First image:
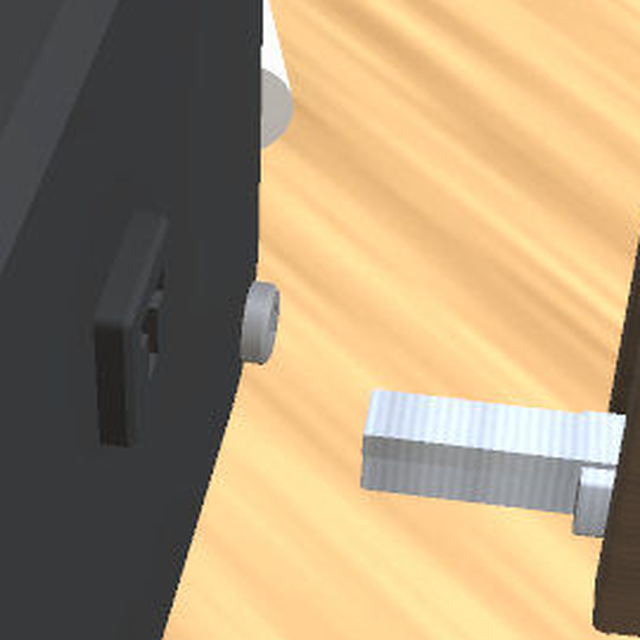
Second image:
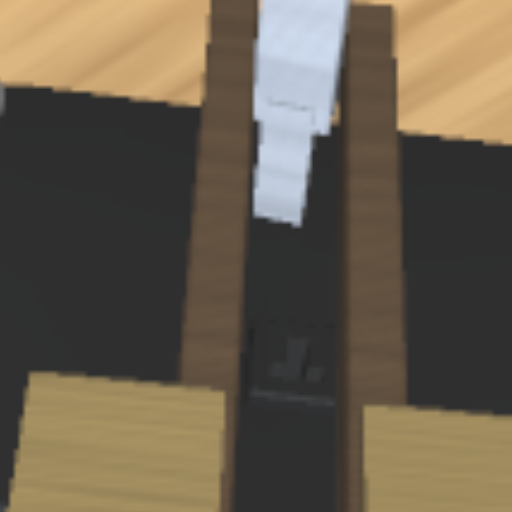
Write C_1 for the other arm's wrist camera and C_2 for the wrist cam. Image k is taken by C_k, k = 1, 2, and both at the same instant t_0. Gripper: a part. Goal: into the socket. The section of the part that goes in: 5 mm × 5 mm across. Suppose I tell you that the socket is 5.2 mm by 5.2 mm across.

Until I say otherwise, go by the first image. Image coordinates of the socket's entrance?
(153, 332)

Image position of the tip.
(364, 446)

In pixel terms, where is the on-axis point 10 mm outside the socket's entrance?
(330, 358)

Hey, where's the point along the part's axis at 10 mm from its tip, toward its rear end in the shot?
(532, 466)

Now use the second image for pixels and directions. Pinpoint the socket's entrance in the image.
(297, 358)

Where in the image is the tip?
(281, 203)

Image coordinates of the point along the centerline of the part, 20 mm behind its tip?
(299, 56)

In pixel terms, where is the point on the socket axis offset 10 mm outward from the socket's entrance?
(312, 295)

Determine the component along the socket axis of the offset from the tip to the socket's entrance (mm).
11.8 mm

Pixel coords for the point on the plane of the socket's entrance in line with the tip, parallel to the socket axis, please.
(266, 278)

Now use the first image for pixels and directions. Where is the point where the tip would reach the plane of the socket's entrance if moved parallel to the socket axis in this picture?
(170, 416)

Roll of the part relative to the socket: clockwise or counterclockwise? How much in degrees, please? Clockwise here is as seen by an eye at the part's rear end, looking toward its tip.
clockwise, 11°

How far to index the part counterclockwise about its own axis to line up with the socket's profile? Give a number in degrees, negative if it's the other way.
+11

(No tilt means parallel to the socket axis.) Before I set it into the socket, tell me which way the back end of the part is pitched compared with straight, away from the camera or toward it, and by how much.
Away from the camera by 2°

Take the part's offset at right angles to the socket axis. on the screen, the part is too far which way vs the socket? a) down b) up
a

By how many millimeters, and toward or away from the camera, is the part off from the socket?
9.4 mm away from the camera.

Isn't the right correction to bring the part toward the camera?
Yes

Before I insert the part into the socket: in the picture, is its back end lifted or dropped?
Lifted

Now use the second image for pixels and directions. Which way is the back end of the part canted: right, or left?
It's canted left.

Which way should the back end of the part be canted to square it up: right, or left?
It should be canted right.
